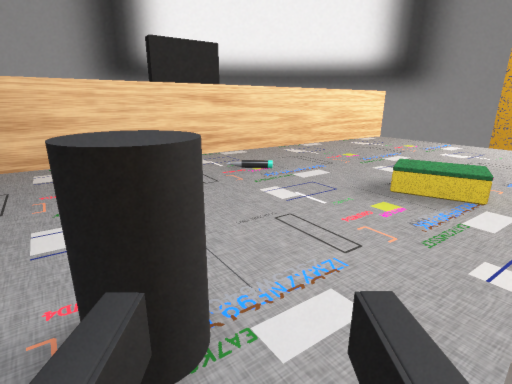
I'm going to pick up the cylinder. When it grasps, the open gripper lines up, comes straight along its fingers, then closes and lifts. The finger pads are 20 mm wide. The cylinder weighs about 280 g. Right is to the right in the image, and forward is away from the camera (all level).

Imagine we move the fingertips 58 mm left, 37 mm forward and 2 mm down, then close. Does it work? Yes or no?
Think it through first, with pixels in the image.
Open fingertips: (31, 259) and (171, 258)
Their height above the table: 64 mm
Way in: clear.
The fingers overlap it by 4 mm from their tips.
They meet a corner or a slope.
That's too steep for friction to hold.
Answer: No

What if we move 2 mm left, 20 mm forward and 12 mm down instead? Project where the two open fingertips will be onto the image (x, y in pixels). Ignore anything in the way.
(165, 311) and (323, 310)

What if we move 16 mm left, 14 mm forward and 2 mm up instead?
(110, 287) and (286, 286)

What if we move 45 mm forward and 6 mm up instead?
(185, 232) and (319, 232)
